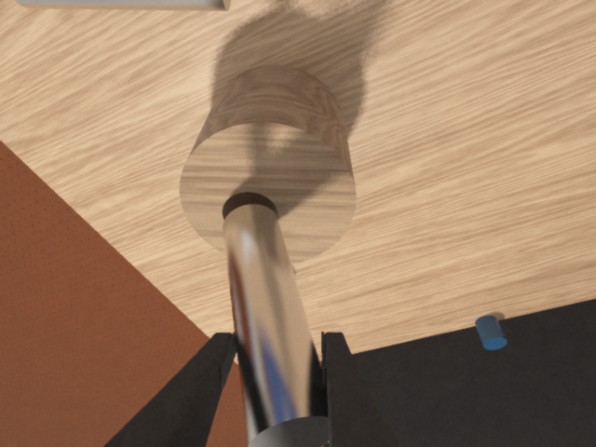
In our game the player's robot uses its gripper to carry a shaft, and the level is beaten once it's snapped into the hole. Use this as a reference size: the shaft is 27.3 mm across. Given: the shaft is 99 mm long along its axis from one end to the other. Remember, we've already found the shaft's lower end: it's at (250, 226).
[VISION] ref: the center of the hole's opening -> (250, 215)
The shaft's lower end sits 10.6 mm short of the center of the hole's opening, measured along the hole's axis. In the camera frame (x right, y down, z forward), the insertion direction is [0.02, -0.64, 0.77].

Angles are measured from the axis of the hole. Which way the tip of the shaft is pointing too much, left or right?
It points too much to the left.

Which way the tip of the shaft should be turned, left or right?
It should be turned to the right.

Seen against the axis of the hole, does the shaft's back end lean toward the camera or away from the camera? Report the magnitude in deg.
3.2° toward

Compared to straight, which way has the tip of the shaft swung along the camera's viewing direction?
Away from the camera

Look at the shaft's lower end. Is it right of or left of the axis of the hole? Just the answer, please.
Right

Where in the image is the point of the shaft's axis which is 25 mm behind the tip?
(258, 262)

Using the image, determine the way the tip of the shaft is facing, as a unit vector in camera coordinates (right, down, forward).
[-0.22, -0.62, 0.75]

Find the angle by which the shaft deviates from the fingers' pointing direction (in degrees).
30.9

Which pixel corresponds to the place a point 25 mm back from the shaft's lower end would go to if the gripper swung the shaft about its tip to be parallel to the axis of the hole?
(244, 263)

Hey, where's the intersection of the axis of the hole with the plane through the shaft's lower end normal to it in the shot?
(247, 228)

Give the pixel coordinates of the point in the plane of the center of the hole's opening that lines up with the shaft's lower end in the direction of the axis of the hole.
(253, 213)
